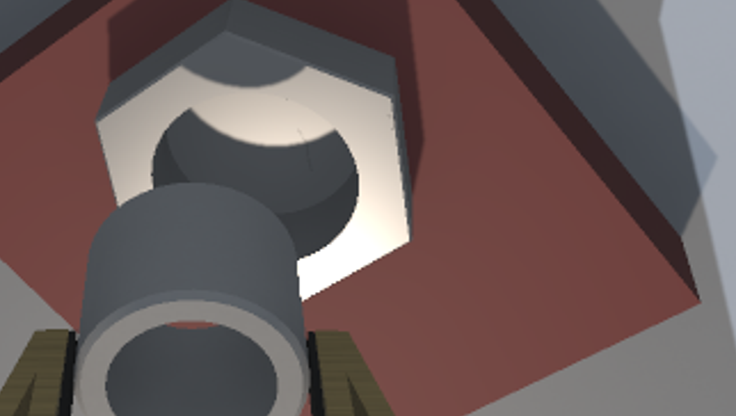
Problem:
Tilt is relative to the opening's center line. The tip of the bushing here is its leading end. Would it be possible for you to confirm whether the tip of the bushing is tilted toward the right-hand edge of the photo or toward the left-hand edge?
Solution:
It is tilted toward the left-hand edge.
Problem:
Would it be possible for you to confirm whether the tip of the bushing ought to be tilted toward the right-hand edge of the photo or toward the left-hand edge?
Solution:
It ought to be tilted toward the right-hand edge.
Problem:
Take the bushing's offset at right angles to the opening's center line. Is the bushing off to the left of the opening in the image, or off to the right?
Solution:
It's off to the left.
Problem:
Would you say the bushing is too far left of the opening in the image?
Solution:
Yes
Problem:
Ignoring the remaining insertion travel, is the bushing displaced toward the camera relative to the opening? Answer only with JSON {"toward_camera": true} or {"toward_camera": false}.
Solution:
{"toward_camera": true}
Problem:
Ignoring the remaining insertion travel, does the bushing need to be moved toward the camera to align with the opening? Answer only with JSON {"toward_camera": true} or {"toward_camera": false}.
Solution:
{"toward_camera": false}
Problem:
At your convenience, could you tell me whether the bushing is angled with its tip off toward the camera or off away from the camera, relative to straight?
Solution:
Away
